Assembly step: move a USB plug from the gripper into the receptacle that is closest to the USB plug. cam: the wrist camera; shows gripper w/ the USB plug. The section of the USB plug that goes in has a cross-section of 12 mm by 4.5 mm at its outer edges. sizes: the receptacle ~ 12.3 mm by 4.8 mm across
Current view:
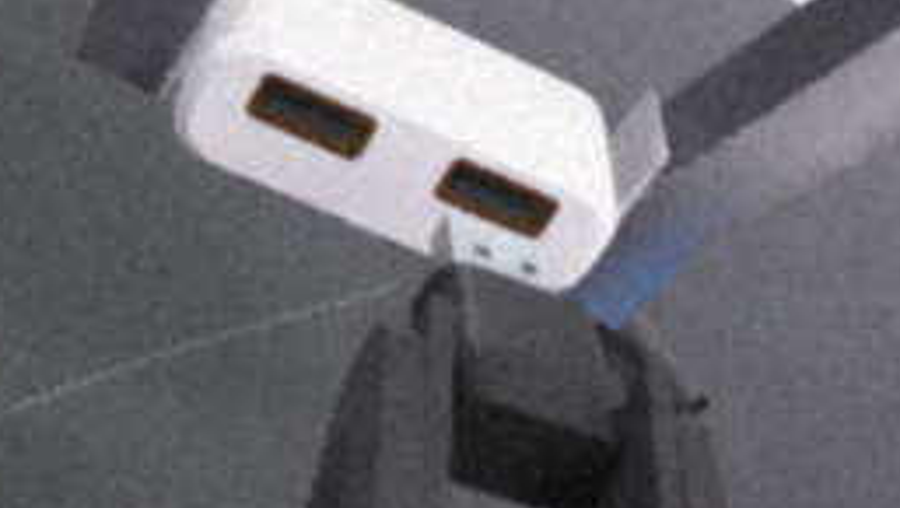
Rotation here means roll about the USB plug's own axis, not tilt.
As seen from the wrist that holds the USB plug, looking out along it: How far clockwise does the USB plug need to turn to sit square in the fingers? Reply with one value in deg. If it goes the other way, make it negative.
-6
